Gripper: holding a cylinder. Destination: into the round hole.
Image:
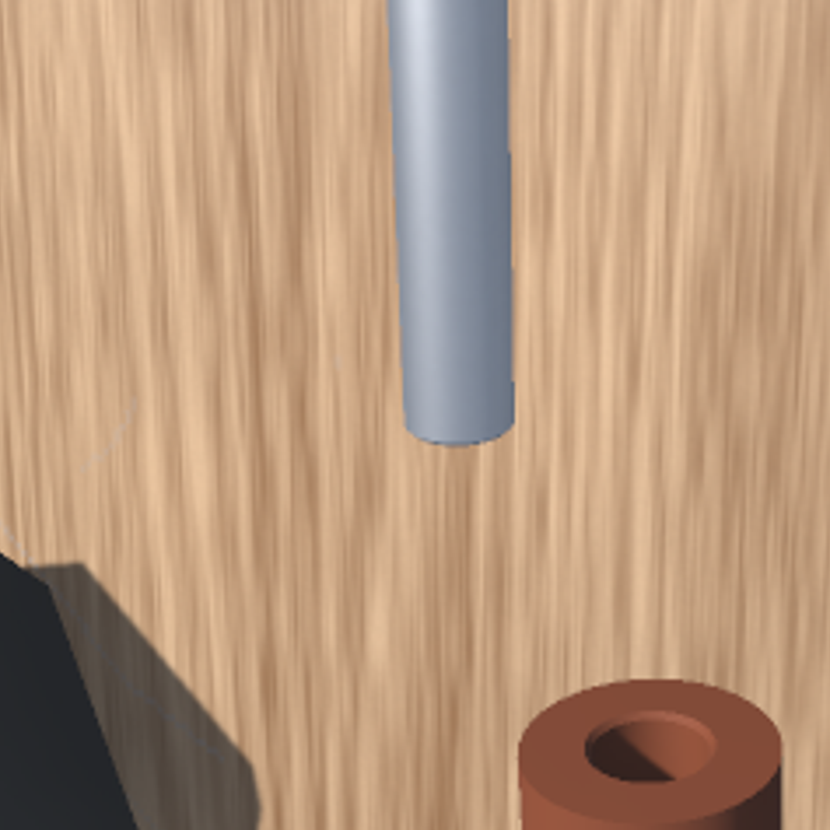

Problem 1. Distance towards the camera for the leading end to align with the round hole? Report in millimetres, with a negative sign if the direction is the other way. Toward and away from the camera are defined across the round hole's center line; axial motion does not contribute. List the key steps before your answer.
Leading end at (459, 427), round hole at (650, 745)
Gap along the axis ≈ 22.9 mm
Pushed straight in, it lands at (480, 740)
Its miss has a component of 16.1 px away from the camera
Scale that way ≈ 7.98 px/mm
Offset = 16.1 / 7.98 = 2.0 mm
Answer: 2.0

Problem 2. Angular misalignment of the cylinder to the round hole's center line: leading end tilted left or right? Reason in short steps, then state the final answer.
Leading end at (459, 427)
20 mm back along its center line: (451, 116)
If it were straight, that would be at (439, 115)
The difference has a component of 12.2 px right
At about 16.85 px/mm, that's 12.2 / 16.85 = 0.7 mm
Its back end leans asin(0.7 / 20) = 2° that way, so its leading end points left
Answer: Left
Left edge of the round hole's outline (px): (590, 749)
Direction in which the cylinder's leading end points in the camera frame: [-0.02, 0.94, 0.34]
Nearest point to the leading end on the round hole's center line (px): (641, 429)
